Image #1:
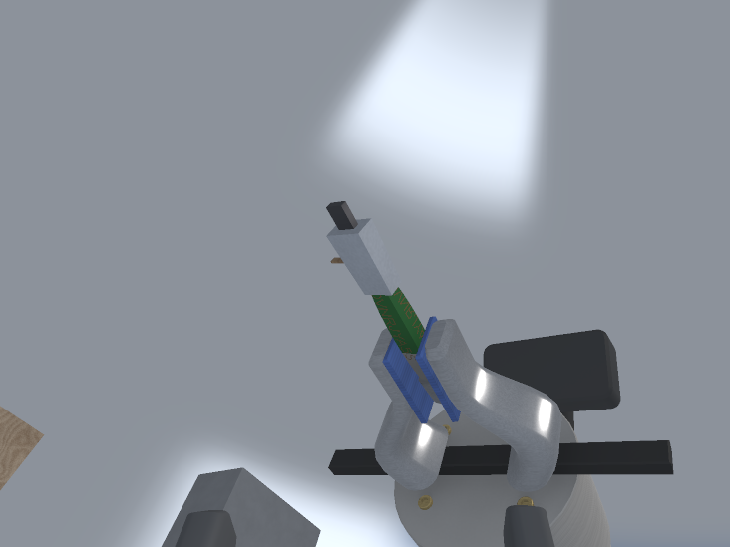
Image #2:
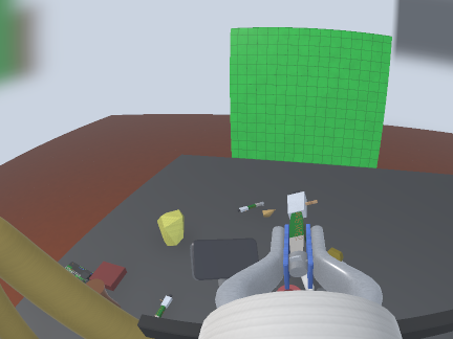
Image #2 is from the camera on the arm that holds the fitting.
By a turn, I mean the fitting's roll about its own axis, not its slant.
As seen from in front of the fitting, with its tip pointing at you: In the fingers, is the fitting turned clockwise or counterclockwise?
Clockwise

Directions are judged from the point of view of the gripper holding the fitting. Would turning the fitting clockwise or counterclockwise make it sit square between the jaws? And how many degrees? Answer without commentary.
14.2° clockwise

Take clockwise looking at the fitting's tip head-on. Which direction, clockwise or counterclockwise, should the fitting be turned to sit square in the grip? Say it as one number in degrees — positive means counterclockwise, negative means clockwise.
14.2

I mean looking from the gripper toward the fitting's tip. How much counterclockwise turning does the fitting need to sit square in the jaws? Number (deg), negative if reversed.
-14.2
